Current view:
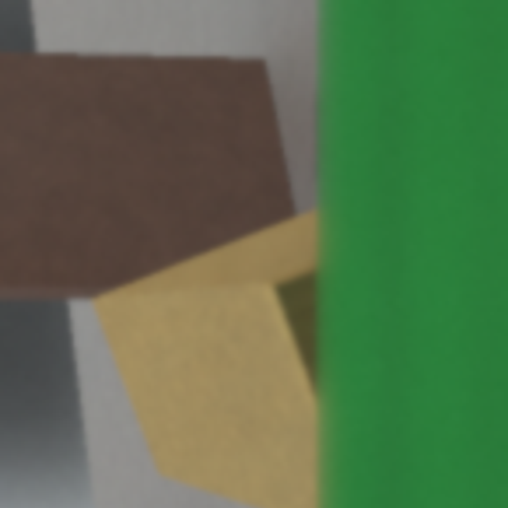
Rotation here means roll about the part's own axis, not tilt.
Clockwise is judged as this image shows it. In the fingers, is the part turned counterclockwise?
yes
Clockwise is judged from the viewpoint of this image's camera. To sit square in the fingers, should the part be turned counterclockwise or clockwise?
clockwise
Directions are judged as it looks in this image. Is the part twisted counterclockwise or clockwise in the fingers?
counterclockwise
